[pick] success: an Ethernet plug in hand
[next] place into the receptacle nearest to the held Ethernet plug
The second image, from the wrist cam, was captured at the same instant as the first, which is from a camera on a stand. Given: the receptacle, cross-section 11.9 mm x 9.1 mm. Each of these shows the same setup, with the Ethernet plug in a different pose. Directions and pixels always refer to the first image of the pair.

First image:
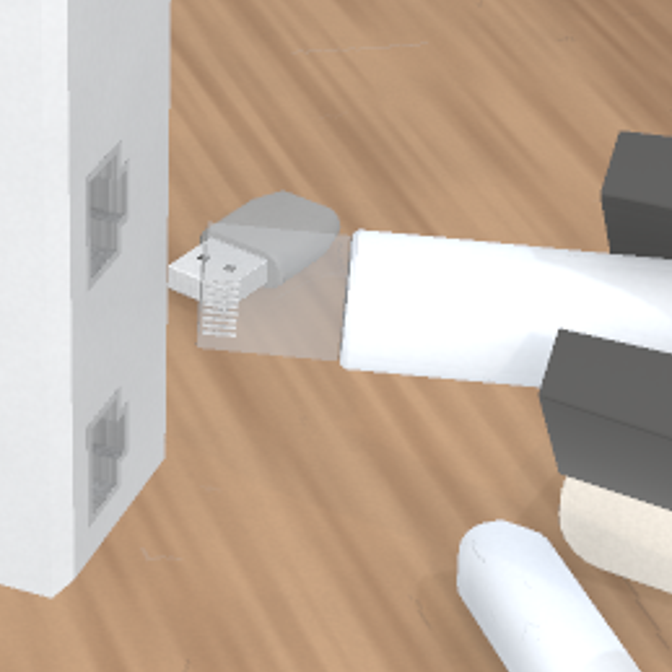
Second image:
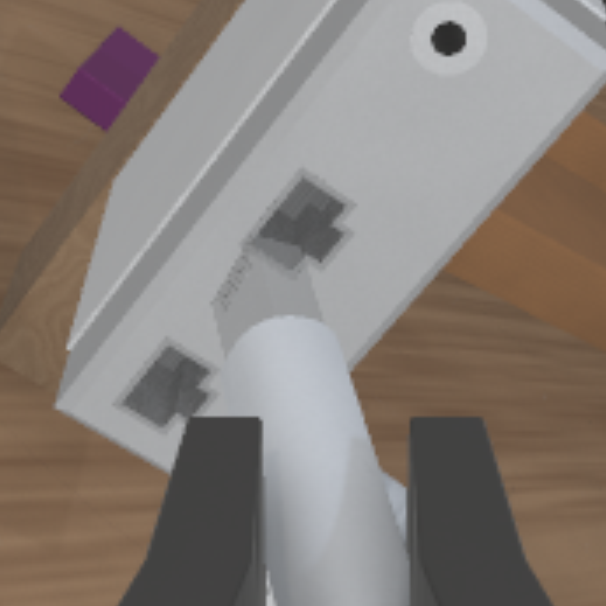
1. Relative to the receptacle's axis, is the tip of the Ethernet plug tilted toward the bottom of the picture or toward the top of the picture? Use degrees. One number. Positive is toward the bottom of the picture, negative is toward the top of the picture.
7

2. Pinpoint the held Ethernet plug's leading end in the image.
(201, 285)

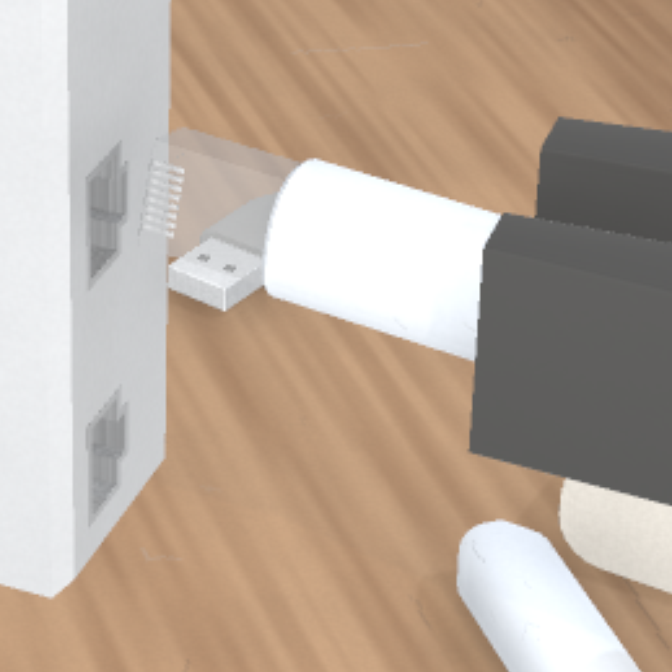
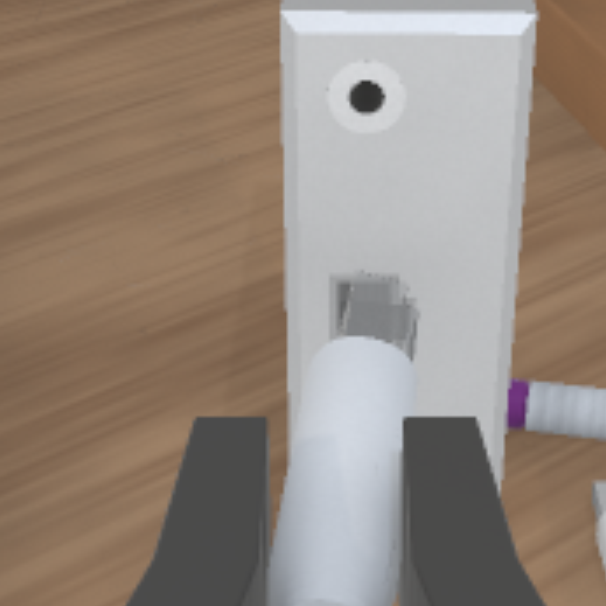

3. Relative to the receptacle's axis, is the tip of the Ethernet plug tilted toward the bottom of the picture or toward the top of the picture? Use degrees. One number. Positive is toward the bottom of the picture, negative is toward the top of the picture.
-5

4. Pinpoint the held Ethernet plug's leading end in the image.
(158, 185)
